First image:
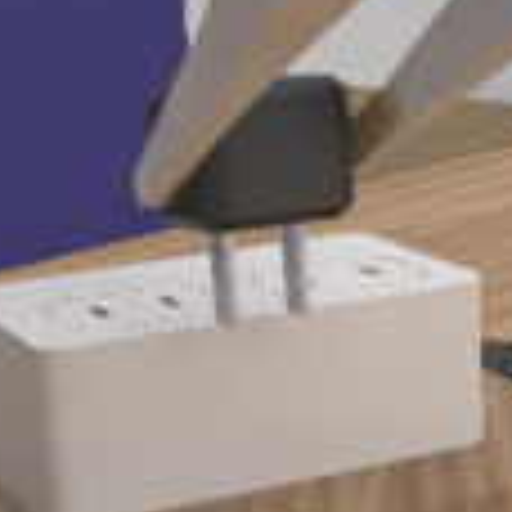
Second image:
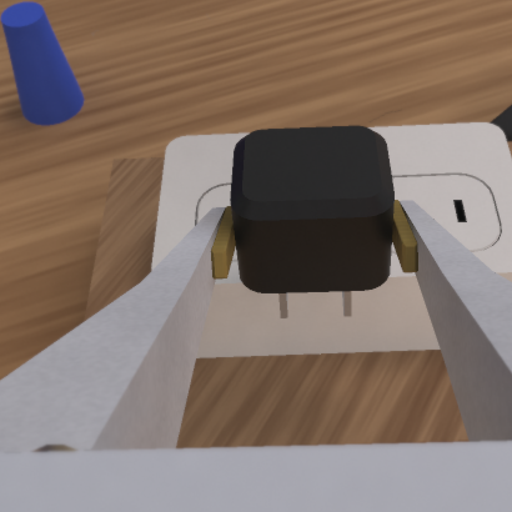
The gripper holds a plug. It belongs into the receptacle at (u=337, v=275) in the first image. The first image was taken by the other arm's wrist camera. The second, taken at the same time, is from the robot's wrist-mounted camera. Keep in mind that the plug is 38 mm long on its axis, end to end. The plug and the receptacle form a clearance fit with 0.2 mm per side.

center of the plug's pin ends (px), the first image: (264, 319)
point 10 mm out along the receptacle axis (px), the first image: (335, 220)
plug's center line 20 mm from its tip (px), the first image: (254, 195)
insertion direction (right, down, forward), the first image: [-0.01, 0.97, 0.24]
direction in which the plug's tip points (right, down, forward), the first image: [0.05, 0.99, 0.16]
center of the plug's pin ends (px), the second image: (315, 306)
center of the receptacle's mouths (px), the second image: (431, 212)
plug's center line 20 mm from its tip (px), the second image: (313, 237)
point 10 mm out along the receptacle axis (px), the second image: (435, 181)
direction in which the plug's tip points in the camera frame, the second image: [0.06, 0.75, 0.66]
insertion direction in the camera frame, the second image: [0.06, 0.68, 0.73]
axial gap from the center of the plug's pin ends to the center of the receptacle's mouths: 1.7 mm
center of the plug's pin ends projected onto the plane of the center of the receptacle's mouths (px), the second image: (315, 311)
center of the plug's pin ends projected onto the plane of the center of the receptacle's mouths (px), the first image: (264, 330)
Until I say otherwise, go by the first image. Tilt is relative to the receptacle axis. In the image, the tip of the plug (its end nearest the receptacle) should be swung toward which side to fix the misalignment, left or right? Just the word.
left
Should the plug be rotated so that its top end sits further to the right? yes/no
yes
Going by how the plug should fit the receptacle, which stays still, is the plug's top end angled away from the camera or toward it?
The top end is angled 5 degrees away from the camera.
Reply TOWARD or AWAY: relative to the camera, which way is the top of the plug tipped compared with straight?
AWAY
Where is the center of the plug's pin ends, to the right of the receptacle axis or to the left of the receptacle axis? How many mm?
left, 12.5 mm
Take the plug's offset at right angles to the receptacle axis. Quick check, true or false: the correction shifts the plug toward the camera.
False
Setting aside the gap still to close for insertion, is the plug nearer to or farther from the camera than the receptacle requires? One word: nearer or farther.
nearer
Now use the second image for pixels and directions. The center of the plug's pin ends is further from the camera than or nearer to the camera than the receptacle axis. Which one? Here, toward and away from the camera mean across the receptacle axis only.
nearer
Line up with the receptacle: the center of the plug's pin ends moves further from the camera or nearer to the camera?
further
